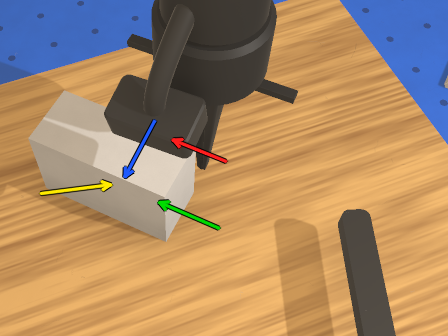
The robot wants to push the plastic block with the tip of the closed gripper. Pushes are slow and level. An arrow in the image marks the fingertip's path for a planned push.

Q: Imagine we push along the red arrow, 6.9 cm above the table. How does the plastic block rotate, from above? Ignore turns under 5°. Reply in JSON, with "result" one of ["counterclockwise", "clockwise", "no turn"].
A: {"result": "counterclockwise"}
